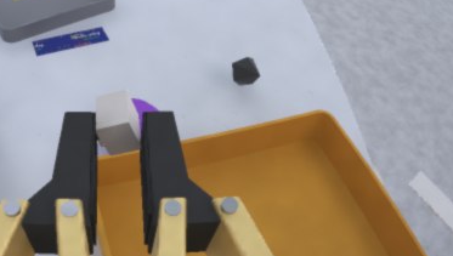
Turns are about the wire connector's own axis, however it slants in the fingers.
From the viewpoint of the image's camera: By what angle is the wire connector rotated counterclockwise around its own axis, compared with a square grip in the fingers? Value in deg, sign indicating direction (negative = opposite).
19
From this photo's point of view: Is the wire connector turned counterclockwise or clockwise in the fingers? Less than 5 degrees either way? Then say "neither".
Counterclockwise
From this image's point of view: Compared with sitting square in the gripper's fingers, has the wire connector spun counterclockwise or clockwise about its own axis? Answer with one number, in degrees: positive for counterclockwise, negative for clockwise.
19
